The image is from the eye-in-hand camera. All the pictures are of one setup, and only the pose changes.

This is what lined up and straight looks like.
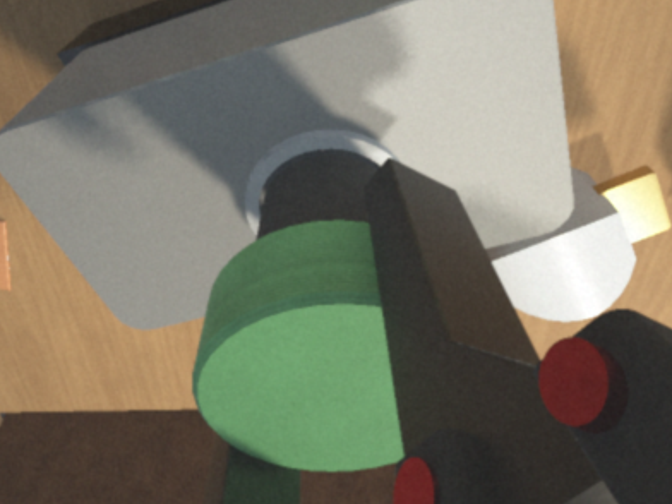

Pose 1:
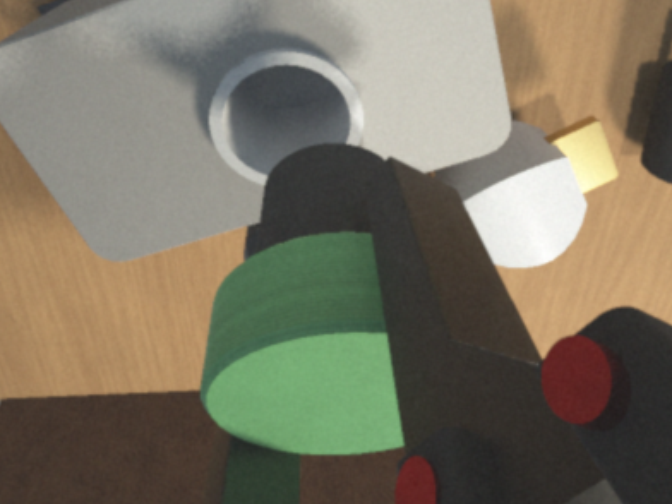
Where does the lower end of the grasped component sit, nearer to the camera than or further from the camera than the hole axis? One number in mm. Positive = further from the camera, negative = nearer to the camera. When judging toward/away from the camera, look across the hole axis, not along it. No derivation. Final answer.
+7
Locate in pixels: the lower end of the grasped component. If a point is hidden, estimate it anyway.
(331, 193)
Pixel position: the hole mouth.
(287, 124)

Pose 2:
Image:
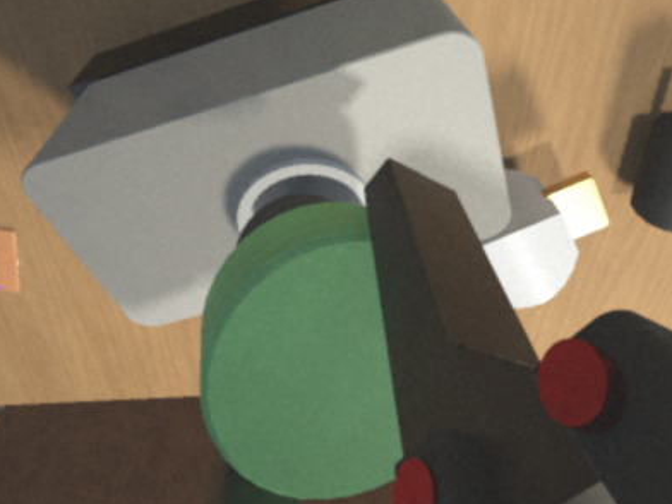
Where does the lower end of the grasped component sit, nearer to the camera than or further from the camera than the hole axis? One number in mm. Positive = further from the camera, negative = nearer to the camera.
-6
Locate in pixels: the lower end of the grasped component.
(298, 255)
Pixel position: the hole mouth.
(307, 220)

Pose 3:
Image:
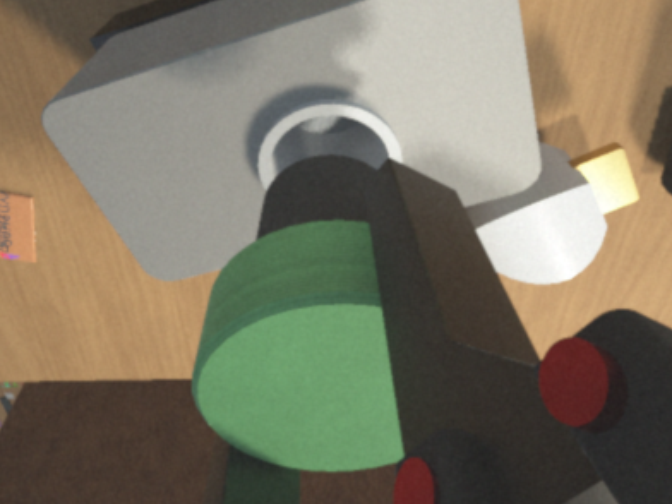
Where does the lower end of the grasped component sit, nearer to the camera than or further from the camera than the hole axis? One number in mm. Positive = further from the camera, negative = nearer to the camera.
-3
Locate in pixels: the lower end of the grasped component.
(329, 209)
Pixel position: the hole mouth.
(330, 167)

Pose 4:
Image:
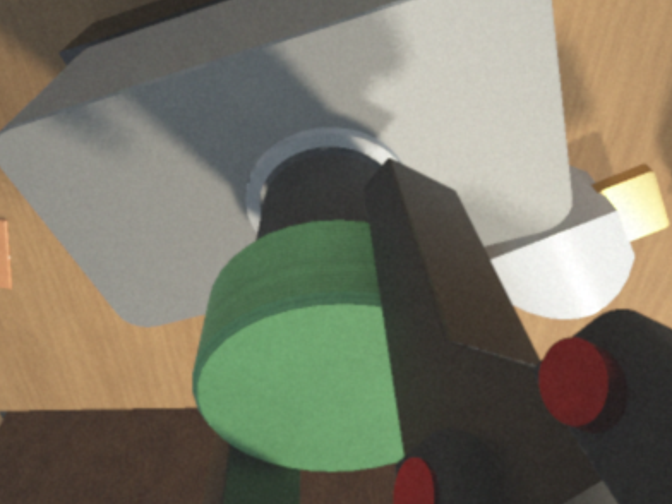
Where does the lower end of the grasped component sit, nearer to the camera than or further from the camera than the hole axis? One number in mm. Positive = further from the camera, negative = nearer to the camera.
0
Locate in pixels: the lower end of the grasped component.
(329, 209)
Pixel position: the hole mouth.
(329, 204)
